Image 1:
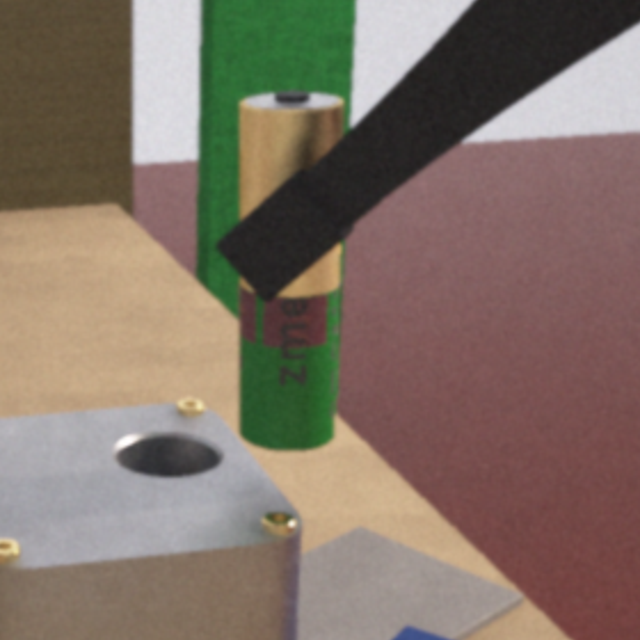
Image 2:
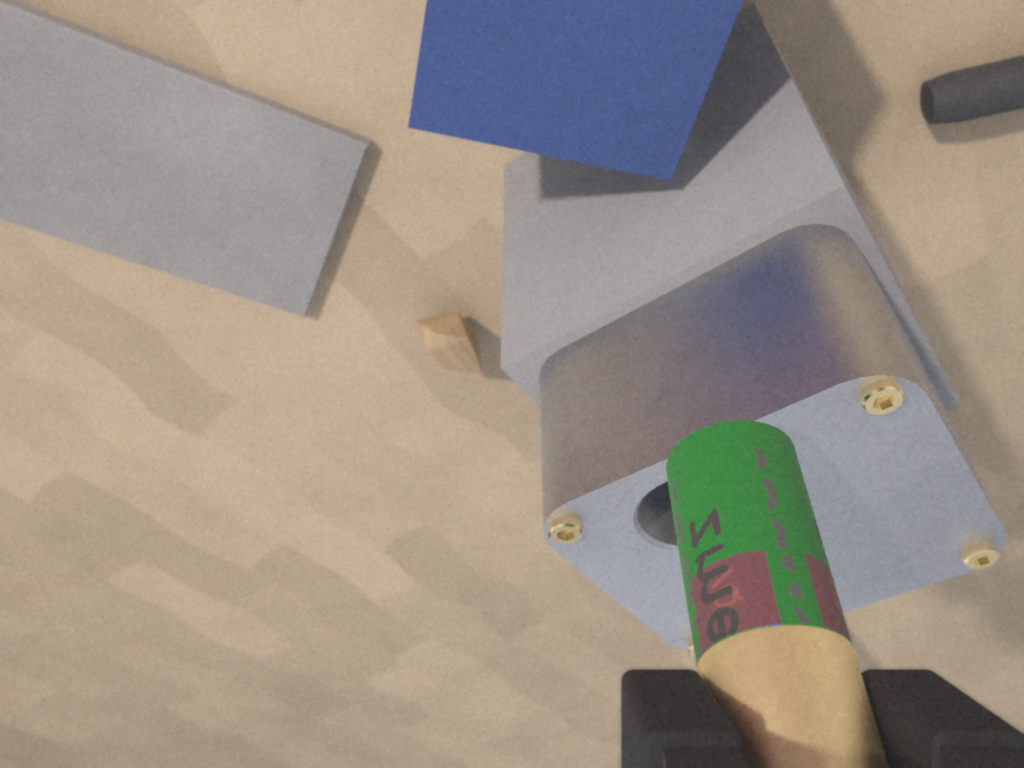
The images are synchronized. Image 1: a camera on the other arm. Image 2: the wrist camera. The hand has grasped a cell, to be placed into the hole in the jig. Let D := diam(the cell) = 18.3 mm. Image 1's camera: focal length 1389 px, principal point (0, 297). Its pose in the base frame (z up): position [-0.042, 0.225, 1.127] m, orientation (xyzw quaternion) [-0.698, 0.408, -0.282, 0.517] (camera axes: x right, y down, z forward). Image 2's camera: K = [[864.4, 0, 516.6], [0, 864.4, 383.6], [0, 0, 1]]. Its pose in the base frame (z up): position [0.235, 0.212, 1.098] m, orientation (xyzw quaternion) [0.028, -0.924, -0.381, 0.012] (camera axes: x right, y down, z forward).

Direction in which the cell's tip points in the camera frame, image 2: [0.00, -0.72, 0.70]
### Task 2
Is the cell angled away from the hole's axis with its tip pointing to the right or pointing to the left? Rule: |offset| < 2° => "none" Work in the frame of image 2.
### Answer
none
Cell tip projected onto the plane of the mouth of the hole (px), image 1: (284, 472)
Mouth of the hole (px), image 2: (699, 515)
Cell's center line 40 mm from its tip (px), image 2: (791, 740)
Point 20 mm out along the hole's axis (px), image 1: (168, 361)
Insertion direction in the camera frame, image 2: [0.00, -0.71, 0.71]
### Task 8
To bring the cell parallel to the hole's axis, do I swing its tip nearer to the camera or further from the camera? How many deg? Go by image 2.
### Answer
Further, 1°
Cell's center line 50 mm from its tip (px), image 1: (290, 182)
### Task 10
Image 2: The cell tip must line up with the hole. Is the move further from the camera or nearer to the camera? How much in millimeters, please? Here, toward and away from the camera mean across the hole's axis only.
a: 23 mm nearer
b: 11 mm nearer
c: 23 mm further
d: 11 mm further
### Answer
c
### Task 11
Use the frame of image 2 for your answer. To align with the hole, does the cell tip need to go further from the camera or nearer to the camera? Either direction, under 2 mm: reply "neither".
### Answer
Further
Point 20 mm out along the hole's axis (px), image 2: (719, 620)
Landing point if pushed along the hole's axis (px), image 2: (720, 418)
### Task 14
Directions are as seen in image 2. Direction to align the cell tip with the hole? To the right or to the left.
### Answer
Left
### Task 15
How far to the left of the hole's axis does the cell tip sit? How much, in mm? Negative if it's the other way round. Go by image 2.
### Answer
-6
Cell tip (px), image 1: (286, 434)
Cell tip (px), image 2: (729, 460)
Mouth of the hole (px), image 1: (167, 453)
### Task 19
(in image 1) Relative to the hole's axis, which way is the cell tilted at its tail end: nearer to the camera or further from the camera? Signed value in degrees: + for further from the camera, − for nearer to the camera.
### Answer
0
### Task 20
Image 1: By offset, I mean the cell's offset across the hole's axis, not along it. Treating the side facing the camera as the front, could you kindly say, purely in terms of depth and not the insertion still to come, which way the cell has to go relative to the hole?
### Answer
Toward the back
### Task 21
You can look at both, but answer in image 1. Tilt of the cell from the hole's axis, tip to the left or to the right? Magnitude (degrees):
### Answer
Right, 1°
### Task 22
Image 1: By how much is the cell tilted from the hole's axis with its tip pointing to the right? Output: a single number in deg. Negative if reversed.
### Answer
1
